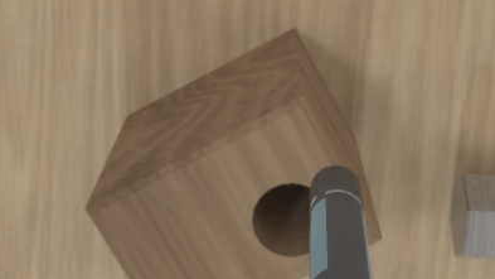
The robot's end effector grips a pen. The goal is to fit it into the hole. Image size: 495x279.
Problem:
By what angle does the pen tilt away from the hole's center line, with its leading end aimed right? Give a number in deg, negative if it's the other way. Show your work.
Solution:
Leading end at (335, 187)
30 mm back along its center line: (339, 263)
If it were straight, that would be at (348, 260)
The difference has a component of 9.2 px left
At about 6.51 px/mm, that's 9.2 / 6.51 = 1.4 mm
Its back end leans asin(1.4 / 30) = 3° that way, so its leading end points right
So: +3
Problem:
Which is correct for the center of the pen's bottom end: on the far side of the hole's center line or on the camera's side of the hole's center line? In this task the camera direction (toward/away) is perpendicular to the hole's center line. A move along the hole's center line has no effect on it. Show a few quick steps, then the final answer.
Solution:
Leading end at (335, 187), hole at (291, 220)
Gap along the axis ≈ 23.8 mm
Pushed straight in, it lands at (327, 143)
Its miss has a component of 72.3 px towards the camera
Scale that way ≈ 4.51 px/mm
Offset = 72.3 / 4.51 = 16.0 mm
So: Camera's side
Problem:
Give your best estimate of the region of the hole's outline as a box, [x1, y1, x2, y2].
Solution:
[252, 183, 330, 256]
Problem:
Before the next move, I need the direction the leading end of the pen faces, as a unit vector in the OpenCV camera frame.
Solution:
[0.06, -0.25, 0.97]
